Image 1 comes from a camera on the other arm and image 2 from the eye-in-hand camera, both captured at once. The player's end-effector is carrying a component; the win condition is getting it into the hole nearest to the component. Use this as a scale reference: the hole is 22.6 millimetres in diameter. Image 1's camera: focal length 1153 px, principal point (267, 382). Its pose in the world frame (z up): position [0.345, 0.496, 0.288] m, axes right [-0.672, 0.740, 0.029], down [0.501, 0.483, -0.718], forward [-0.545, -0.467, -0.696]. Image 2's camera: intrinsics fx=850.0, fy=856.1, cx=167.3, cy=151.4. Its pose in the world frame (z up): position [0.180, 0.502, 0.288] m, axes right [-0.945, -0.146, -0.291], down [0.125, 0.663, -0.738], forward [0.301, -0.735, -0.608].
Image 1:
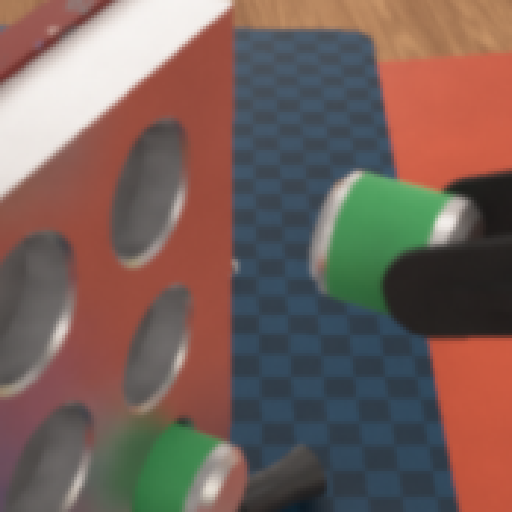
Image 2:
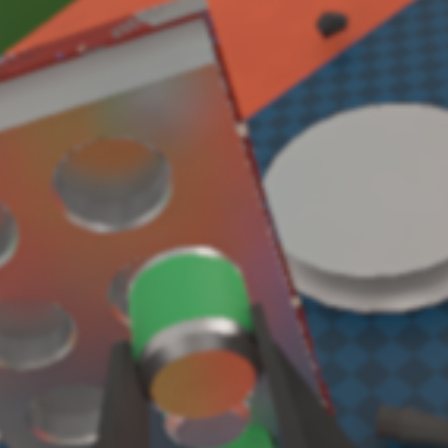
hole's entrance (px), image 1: (152, 193)
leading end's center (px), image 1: (331, 230)
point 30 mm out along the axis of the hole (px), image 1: (323, 250)
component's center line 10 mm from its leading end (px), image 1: (389, 247)
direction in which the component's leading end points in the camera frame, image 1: [-0.90, -0.31, 0.31]
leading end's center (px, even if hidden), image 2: (184, 283)
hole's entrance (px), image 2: (112, 186)
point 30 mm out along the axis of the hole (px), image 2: (122, 298)
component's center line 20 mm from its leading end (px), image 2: (201, 372)
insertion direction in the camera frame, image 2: [-0.11, -0.61, 0.79]
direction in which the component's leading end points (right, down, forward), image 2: [-0.12, -0.58, 0.80]
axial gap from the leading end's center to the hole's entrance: 0.0268 m
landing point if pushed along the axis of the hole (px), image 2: (168, 186)
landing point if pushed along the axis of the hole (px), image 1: (185, 182)
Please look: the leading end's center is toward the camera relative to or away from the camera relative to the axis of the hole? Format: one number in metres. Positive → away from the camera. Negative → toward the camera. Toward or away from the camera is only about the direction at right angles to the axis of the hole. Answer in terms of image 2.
+0.0018
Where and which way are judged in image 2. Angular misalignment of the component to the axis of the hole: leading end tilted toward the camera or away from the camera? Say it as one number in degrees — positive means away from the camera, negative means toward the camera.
+1
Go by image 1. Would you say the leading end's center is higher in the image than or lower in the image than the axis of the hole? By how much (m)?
higher, 0.0033 m
